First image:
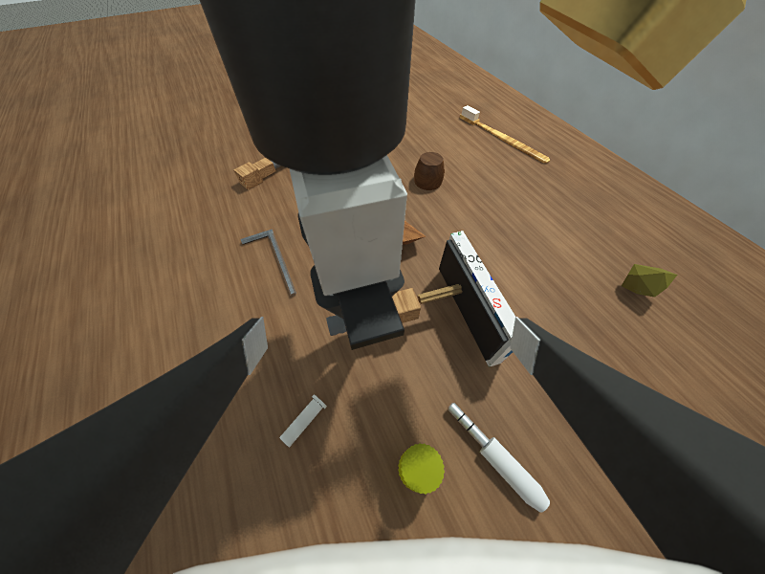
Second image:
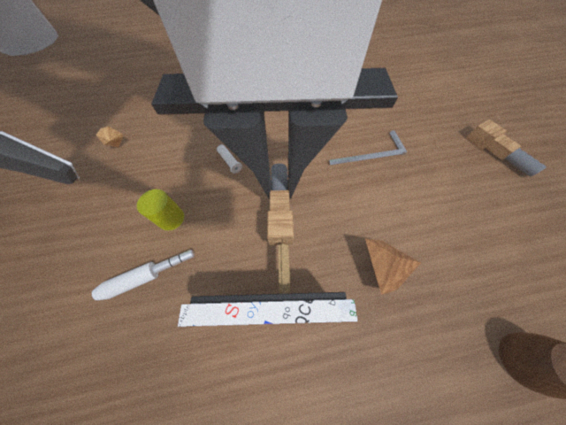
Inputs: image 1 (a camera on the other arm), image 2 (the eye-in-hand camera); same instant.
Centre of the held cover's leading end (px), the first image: [415, 303]
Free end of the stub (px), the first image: [419, 299]
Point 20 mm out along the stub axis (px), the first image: [392, 306]
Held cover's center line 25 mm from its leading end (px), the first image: [381, 312]
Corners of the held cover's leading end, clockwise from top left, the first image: [412, 287], [421, 307], [418, 319], [410, 299]
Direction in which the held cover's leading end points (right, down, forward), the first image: [0.96, -0.24, 0.16]
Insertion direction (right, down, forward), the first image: [0.96, -0.24, 0.16]
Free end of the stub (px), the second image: [283, 245]
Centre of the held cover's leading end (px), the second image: [280, 241]
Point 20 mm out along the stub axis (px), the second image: [282, 218]
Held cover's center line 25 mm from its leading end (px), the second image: [280, 208]
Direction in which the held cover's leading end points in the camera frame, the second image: [0.03, 0.89, -0.46]
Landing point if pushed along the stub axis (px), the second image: [280, 246]
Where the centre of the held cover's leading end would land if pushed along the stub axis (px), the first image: [420, 302]
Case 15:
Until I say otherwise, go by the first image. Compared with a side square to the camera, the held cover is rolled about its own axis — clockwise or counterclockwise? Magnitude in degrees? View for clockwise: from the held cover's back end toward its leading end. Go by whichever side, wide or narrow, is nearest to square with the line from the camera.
Counterclockwise, 27°
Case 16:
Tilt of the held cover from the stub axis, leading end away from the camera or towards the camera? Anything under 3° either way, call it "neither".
neither
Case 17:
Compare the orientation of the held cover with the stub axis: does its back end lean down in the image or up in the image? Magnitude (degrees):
0°
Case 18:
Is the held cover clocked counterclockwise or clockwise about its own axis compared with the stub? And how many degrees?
0°
